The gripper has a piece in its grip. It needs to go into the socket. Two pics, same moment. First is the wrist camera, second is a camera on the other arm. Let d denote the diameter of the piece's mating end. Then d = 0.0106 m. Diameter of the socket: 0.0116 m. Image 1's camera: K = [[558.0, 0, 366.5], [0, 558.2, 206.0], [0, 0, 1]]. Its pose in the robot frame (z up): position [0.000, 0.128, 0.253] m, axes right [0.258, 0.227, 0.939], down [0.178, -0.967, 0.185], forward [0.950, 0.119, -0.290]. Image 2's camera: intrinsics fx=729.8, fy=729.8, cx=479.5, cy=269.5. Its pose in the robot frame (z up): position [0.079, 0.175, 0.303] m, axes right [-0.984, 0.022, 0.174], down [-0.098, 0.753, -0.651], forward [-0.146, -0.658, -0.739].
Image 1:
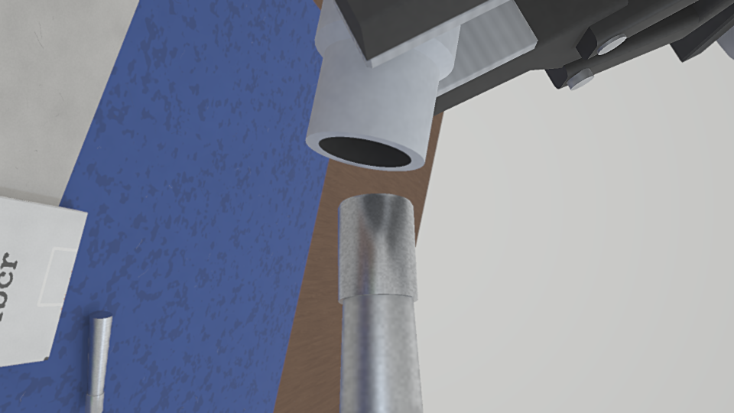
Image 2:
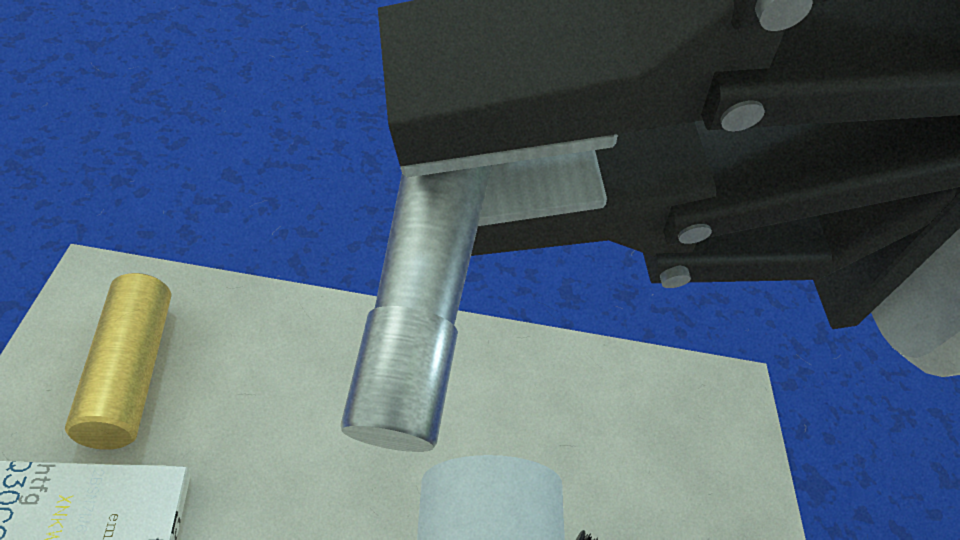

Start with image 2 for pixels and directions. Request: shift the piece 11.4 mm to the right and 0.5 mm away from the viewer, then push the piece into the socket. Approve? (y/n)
No. Swing the piece's back end 7° to the left and 13° away from the viewer, pivoting on its tip. Then make that move, and push it straight in.
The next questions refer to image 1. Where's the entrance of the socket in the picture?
(364, 153)
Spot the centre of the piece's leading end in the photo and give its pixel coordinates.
(375, 205)
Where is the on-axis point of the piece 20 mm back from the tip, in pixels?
(379, 352)
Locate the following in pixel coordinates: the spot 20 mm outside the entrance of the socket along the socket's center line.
(333, 316)
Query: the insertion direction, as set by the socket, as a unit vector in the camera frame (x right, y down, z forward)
[0.18, -0.97, 0.17]
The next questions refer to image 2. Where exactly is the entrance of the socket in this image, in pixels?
(491, 484)
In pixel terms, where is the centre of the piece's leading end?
(387, 439)
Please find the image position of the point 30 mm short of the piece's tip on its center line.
(439, 203)
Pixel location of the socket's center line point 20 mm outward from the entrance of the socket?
(494, 326)
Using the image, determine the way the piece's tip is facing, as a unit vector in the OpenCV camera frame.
[-0.16, 0.89, -0.43]
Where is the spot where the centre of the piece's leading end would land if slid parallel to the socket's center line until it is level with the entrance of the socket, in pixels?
(383, 476)
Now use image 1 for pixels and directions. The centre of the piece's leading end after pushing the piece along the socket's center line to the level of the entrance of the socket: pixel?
(380, 177)
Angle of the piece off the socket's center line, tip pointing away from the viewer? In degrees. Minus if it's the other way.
9
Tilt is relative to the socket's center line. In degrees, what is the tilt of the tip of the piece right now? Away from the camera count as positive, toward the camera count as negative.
+9°
